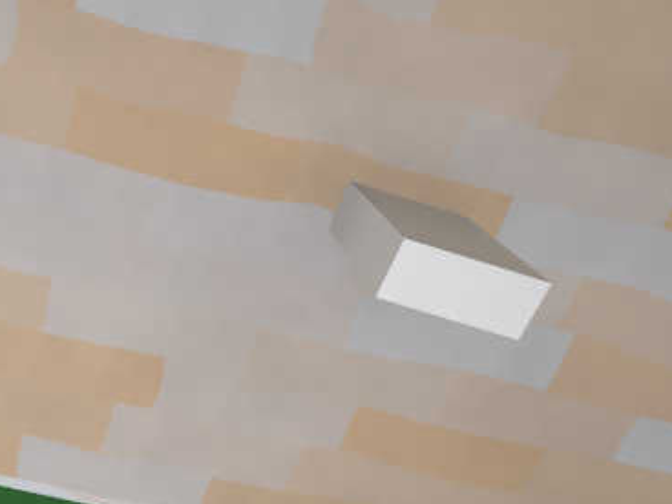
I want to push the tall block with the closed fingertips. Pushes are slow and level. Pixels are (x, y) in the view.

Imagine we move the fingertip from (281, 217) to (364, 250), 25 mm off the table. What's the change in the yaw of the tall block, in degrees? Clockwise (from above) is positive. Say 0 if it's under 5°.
-18

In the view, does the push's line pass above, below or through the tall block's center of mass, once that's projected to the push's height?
Below it

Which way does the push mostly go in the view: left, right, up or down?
right
